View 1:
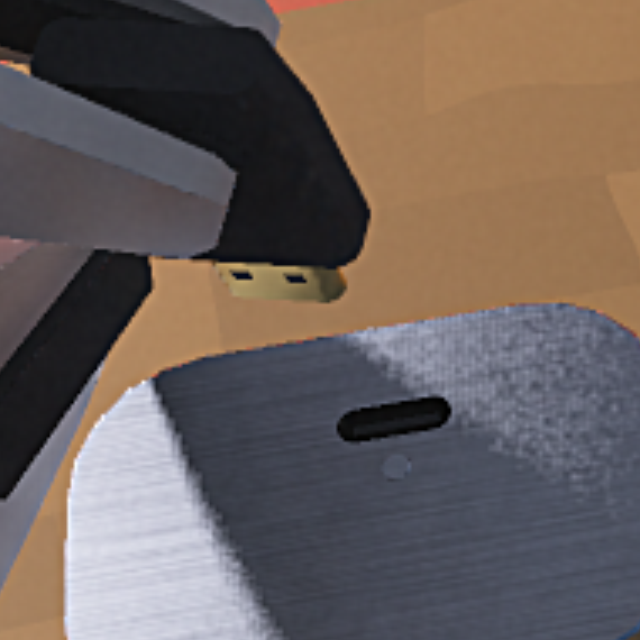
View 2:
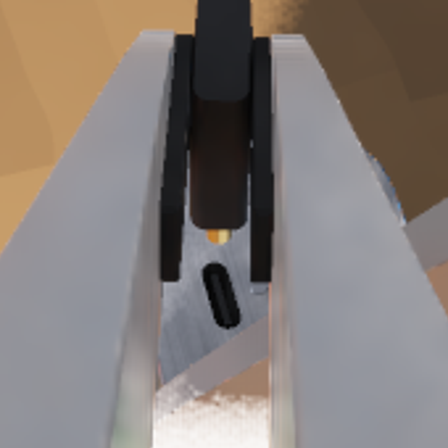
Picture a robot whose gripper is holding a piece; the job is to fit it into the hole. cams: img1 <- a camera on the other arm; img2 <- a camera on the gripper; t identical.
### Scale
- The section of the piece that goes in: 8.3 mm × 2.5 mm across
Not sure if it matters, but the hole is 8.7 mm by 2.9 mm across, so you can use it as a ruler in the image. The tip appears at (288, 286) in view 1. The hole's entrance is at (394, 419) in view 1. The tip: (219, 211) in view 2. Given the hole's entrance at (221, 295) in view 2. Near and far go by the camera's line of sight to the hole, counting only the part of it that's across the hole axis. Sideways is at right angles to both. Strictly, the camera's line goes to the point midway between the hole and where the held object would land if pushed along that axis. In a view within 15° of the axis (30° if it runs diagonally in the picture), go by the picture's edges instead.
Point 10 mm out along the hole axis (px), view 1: (357, 355)
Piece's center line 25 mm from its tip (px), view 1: (152, 62)
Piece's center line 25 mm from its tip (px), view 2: (222, 46)
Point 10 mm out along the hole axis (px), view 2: (222, 243)
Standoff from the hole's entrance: 19.0 mm
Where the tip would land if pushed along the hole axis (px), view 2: (217, 312)
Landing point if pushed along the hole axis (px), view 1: (366, 414)
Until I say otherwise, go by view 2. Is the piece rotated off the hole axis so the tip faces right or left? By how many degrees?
0°
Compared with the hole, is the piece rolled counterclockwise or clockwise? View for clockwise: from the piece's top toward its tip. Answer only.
Clockwise
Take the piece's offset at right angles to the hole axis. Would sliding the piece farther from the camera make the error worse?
No
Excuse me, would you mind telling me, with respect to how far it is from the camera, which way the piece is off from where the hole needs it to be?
Too near the camera
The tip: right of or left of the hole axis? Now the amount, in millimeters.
Left, 0.3 mm
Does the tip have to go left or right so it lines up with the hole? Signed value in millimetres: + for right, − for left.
0.3
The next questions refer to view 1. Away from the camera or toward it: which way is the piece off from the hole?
away
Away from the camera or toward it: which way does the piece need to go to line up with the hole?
toward
